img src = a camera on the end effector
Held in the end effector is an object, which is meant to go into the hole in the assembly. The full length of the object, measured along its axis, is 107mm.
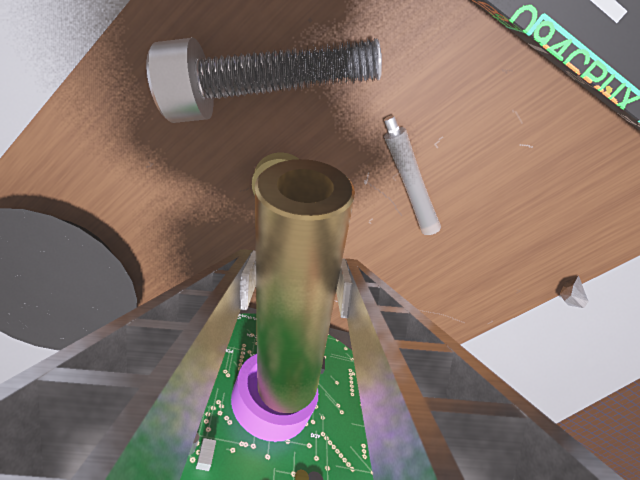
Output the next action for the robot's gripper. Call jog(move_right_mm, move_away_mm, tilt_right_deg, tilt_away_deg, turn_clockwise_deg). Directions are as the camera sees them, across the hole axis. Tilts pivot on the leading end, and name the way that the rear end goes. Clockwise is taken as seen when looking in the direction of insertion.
jog(-3.1, 2.0, 10, 14, 0)
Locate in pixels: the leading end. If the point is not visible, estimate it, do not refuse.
(287, 383)
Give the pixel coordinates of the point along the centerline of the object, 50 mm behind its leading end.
(293, 314)
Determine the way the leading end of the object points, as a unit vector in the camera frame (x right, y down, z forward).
[-0.08, 0.74, 0.67]
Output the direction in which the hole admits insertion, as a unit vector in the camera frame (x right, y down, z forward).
[-0.33, 0.79, 0.51]
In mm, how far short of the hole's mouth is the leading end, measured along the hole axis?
6.6 mm
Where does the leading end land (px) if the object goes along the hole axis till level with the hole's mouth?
(283, 392)
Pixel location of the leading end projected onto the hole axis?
(283, 376)
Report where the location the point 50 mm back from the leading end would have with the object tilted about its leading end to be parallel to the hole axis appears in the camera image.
(327, 302)
